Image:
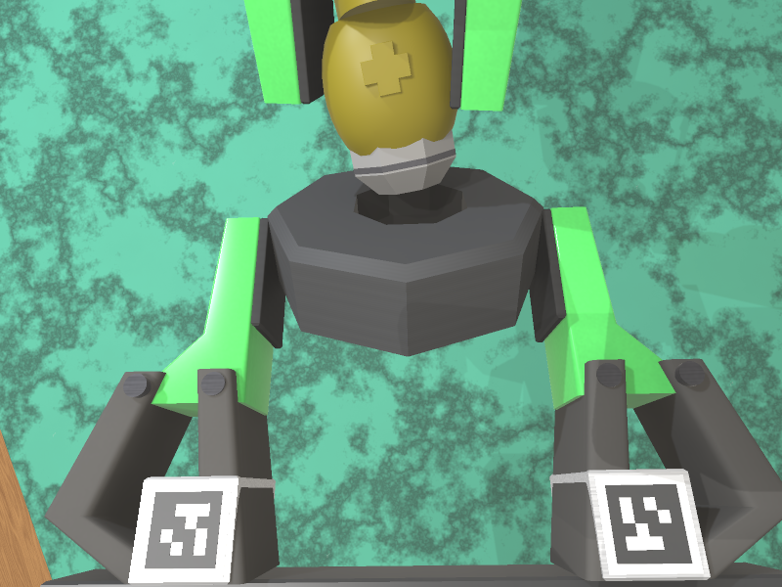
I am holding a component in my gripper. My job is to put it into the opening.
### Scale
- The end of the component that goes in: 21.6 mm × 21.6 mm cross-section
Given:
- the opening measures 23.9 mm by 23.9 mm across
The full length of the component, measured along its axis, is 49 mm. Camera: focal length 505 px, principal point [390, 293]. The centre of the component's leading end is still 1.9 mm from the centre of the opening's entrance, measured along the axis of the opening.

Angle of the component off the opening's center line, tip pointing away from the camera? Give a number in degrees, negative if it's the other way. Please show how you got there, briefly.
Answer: If it were straight, the component would be seen about 70° from end-on
It's seen about 81° from end-on
Its tail end leans 81 - 70 = 11° farther from the camera, so its tip points closer to the camera
Answer: -11
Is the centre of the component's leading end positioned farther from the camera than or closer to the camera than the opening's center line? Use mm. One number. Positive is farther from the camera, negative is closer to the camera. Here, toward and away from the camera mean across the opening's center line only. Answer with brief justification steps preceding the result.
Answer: Tip at [409, 186], opening at [409, 201]
Gap along the axis ≈ 1.9 mm
Pushed straight in, it lands at [409, 195]
Its miss has a component of 6.3 px farther from the camera
Scale that way ≈ 1.68 px/mm
Offset = 6.3 / 1.68 = 3.8 mm
Answer: 3.8
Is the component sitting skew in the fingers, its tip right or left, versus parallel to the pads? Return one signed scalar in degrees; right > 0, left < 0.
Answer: 13
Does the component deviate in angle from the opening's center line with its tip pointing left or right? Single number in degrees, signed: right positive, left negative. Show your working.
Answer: Tip at [409, 186]
30 mm back along its center line: [382, 39]
If it were straight, that would be at [406, 36]
The difference has a component of 24.7 px left
At about 5.09 px/mm, that's 24.7 / 5.09 = 4.9 mm
Its tail end leans asin(4.9 / 30) = 9° that way, so its tip points right
Answer: 9
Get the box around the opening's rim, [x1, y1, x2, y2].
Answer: [354, 181, 466, 224]
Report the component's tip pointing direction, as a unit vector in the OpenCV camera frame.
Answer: [0.20, 0.92, 0.34]
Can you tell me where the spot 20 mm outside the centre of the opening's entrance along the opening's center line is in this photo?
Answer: [407, 105]
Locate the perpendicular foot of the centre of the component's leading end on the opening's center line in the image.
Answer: [409, 193]
